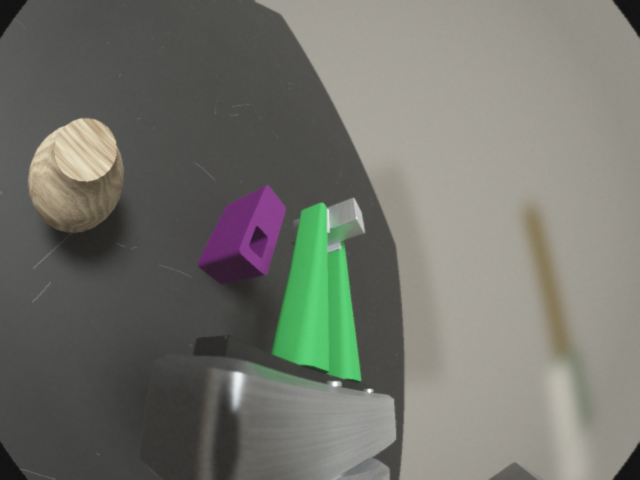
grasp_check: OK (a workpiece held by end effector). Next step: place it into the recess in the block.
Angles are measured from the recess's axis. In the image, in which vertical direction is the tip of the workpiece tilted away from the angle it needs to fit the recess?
Down
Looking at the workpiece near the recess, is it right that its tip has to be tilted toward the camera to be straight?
No
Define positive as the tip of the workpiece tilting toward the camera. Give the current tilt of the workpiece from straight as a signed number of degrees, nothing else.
4
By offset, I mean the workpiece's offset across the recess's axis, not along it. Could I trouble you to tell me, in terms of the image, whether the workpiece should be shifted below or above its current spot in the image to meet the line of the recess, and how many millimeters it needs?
Above, 4.4 mm
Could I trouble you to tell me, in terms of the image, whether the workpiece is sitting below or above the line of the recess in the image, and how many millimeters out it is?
Below, 4.4 mm
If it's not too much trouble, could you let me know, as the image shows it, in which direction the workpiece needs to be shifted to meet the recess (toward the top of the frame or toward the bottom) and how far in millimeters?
Toward the top of the frame, 4.4 mm
